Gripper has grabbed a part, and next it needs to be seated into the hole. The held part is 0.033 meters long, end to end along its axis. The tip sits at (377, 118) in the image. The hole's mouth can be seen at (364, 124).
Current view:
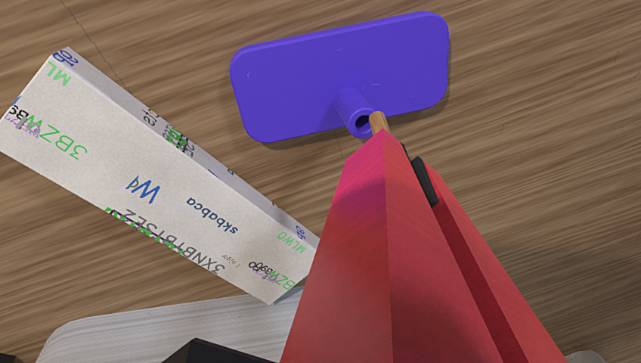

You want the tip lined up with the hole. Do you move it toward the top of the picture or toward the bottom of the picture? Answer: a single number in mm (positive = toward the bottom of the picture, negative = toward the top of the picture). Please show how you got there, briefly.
Tip at (377, 118), hole at (364, 124)
Gap along the axis ≈ 3.4 mm
Pushed straight in, it lands at (374, 114)
Its miss has a component of 9.0 px toward the top of the picture
Scale that way ≈ 2.82 px/mm
Offset = 9.0 / 2.82 = 3.2 mm
Answer: +3.2
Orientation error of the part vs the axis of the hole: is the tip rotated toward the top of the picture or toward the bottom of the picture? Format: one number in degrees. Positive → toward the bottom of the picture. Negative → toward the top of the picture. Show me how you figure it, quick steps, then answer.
Tip at (377, 118)
10 mm back along its center line: (382, 135)
If it were straight, that would be at (387, 130)
The difference has a component of 5.4 px toward the bottom of the picture
At about 3.05 px/mm, that's 5.4 / 3.05 = 1.8 mm
Its back end leans asin(1.8 / 10) = 10° that way, so its tip points toward the top of the picture
Answer: -10
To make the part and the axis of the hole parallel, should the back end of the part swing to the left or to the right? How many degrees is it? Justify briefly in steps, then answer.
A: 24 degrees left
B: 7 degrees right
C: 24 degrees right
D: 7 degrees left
Tip at (377, 118)
10 mm back along its center line: (382, 135)
If it were straight, that would be at (387, 130)
The difference has a component of 4.1 px to the left
At about 3.16 px/mm, that's 4.1 / 3.16 = 1.3 mm
Its back end leans asin(1.3 / 10) = 7° that way, so its tip points to the right
Answer: B
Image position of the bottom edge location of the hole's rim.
(363, 132)
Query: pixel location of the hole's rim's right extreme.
(372, 123)
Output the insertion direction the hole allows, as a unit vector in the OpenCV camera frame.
[-0.17, -0.51, 0.84]
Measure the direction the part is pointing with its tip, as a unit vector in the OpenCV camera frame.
[-0.04, -0.66, 0.75]
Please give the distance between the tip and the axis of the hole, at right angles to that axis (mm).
4.5 mm
